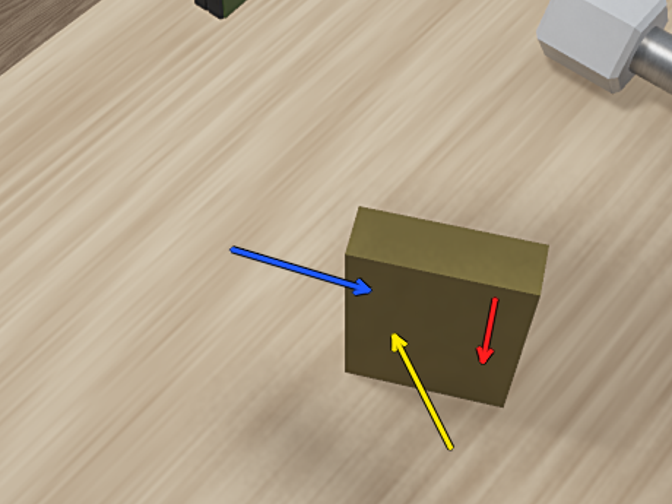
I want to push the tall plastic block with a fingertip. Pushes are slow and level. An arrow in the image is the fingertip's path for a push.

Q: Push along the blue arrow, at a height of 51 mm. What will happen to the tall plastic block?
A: It slides along with almost no turn.
